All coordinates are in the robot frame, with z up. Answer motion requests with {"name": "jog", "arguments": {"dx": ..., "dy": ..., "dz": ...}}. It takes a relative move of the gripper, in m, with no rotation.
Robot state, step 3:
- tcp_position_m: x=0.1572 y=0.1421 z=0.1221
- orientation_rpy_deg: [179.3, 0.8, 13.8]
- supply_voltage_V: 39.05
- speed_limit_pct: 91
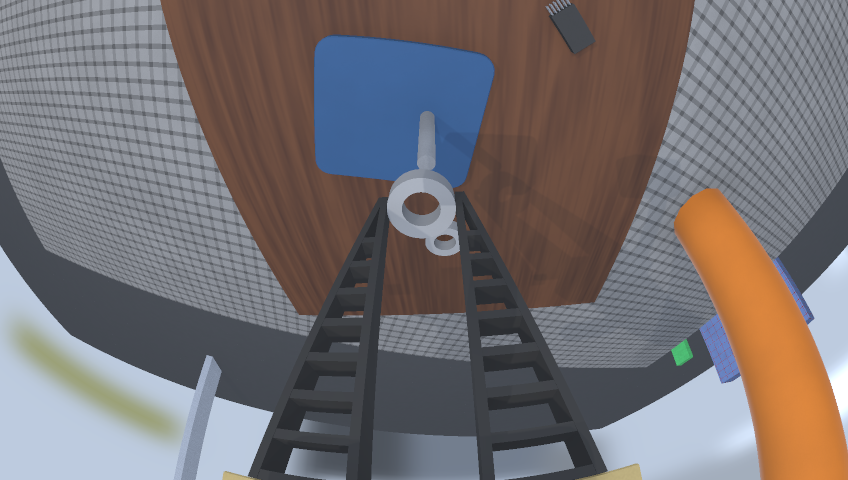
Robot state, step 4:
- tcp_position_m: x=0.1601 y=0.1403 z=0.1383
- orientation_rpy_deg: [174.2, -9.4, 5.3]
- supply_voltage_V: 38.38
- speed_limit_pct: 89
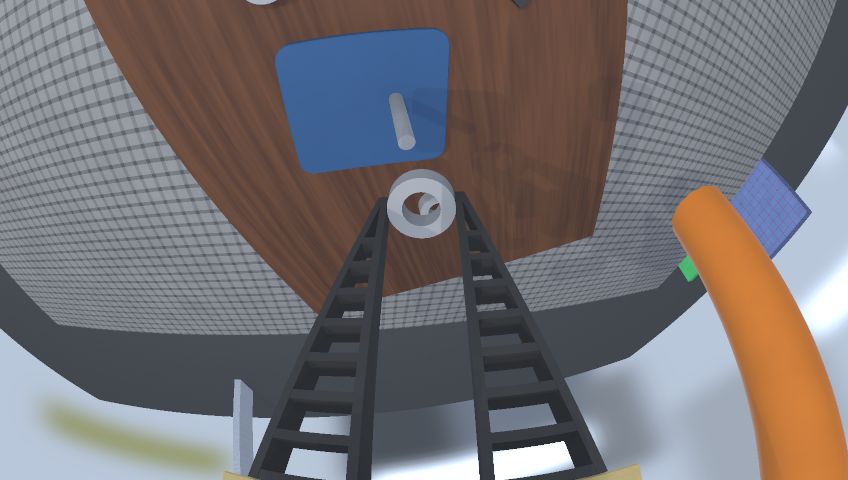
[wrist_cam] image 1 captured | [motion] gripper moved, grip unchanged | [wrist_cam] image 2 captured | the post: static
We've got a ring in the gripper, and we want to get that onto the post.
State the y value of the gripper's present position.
0.1403 m
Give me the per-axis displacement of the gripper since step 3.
x=0.0029 y=-0.0018 z=0.0162
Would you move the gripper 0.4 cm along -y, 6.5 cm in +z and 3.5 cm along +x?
{"name": "jog", "arguments": {"dx": 0.0350, "dy": -0.0040, "dz": 0.0650}}
